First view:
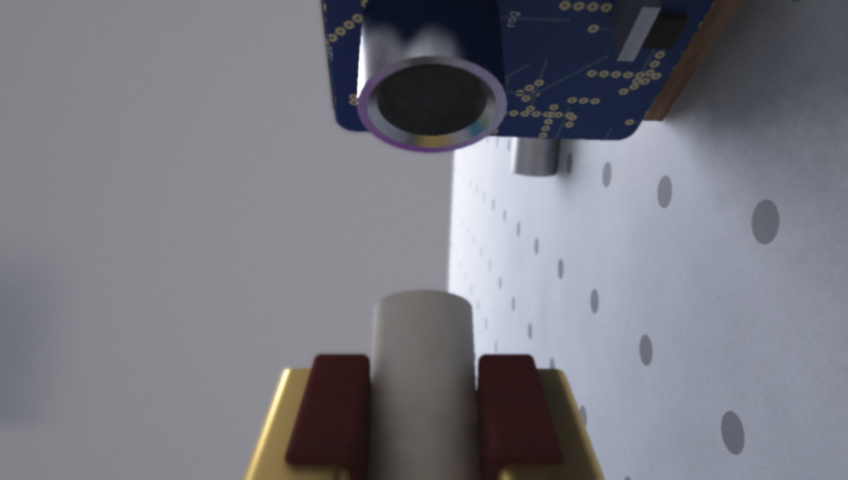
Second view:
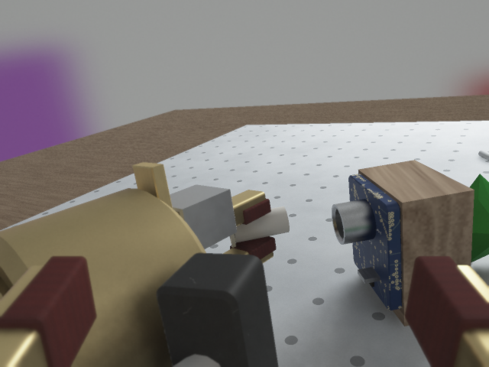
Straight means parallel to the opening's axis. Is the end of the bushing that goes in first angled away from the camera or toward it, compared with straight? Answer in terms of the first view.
away
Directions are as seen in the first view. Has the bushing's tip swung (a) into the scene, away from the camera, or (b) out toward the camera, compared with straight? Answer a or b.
a
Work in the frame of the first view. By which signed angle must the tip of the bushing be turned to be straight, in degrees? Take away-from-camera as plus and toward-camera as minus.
-3°
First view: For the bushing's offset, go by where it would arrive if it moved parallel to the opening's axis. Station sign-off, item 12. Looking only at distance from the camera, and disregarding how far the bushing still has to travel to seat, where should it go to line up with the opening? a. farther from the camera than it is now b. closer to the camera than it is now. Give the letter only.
b
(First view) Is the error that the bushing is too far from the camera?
Yes
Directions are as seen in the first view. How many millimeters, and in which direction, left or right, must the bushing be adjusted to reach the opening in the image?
1 mm, right
